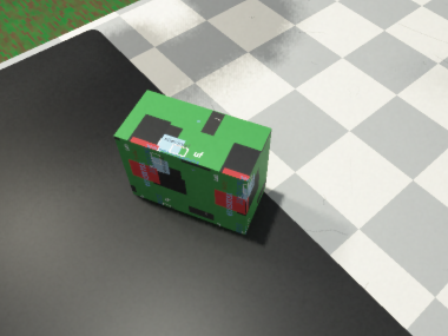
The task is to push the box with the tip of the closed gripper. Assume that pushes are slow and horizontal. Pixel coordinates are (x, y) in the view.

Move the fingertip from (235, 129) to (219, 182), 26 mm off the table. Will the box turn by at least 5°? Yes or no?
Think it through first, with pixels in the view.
In the view, it goes mostly down.
The center of mass is at (197, 163).
The push's line passes right of the center of mass.
Pushing down, right of the center of mass, turns it clockwise.
Answer: Yes
